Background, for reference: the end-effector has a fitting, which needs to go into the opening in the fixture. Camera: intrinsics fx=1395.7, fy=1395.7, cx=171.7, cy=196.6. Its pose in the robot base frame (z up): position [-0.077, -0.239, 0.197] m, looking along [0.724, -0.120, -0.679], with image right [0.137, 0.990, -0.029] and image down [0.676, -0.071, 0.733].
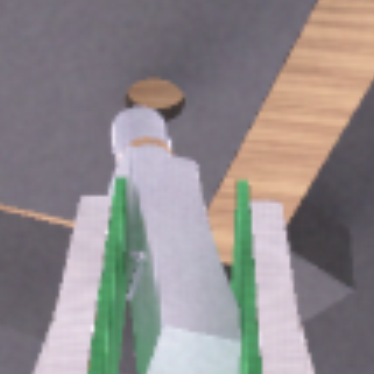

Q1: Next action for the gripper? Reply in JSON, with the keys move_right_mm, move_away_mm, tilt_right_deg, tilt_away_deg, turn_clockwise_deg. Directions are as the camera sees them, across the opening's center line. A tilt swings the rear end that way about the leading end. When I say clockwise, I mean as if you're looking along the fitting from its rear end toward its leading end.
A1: {"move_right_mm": 1.9, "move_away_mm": -3.3, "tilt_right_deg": -7, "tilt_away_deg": 22, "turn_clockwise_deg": 0}
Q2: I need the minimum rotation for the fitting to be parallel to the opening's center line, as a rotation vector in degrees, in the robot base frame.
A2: [11, 20, 0]
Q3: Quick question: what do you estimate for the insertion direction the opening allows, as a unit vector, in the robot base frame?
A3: [0.00, 0.00, -1.00]
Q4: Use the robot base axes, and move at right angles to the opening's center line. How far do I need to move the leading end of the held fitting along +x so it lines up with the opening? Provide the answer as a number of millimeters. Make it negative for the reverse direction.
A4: -3
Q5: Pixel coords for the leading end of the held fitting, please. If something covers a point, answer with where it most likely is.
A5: [138, 131]
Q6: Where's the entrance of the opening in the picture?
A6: [154, 101]
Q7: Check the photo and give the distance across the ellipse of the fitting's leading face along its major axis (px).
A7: 55
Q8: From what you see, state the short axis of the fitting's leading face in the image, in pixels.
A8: 50
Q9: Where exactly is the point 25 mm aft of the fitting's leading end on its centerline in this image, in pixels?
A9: [159, 216]
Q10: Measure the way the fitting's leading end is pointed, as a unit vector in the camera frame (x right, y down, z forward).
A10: [-0.12, -0.43, 0.89]
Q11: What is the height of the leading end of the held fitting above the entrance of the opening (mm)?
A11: 2
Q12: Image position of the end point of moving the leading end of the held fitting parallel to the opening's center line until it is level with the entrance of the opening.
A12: [139, 118]
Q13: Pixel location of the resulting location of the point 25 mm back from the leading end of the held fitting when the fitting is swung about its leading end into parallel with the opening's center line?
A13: [128, 279]
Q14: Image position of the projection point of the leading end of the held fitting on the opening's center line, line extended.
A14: [154, 113]
